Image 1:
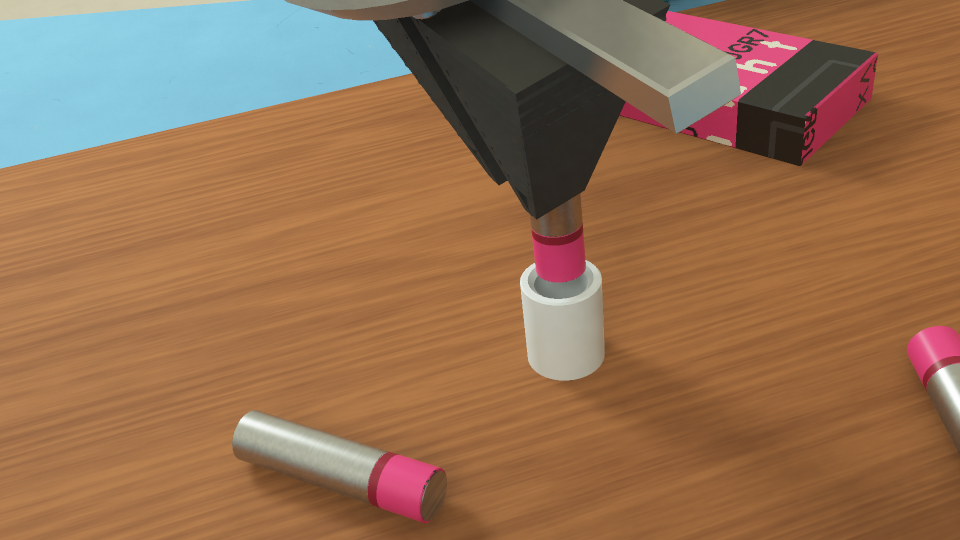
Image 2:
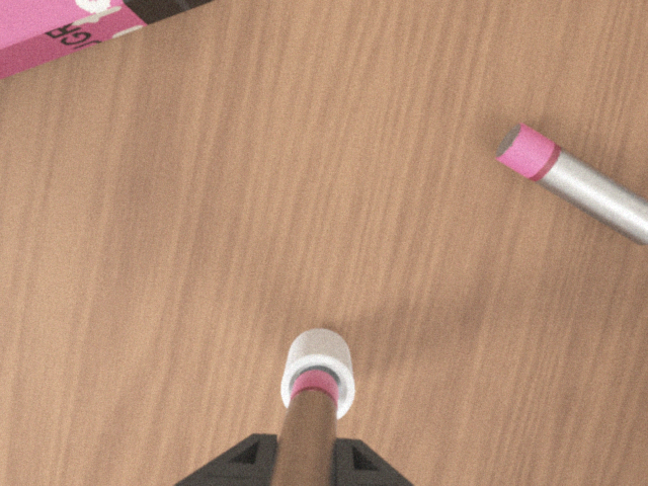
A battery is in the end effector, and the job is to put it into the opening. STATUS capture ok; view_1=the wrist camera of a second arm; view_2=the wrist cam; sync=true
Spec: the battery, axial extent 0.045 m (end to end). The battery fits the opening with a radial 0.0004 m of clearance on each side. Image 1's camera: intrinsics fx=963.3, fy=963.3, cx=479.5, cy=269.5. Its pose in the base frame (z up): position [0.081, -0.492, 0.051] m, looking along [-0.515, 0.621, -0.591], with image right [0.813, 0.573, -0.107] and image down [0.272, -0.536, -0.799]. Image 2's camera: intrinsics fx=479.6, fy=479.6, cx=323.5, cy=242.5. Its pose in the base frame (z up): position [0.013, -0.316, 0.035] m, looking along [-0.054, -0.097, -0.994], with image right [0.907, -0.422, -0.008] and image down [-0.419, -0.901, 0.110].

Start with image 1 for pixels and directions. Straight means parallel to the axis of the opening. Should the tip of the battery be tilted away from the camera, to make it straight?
Yes
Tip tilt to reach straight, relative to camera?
2° away from the camera.
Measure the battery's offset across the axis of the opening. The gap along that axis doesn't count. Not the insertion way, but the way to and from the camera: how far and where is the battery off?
1 mm too far from the camera
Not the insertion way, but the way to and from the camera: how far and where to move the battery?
1 mm closer to the camera
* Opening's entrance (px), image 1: (560, 278)
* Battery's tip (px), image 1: (560, 269)
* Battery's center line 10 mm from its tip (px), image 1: (557, 229)
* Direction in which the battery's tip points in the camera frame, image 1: [0.12, 0.82, 0.56]
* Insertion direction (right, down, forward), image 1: [0.11, 0.80, 0.59]
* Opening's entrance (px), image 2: (317, 390)
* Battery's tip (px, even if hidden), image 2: (315, 391)
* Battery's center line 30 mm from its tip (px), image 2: (304, 466)
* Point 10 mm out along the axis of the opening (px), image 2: (316, 410)
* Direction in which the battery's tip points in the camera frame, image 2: [0.05, -0.11, 0.99]
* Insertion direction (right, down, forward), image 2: [0.01, -0.11, 0.99]
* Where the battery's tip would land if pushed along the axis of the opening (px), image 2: (315, 388)
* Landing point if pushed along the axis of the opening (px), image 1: (561, 276)
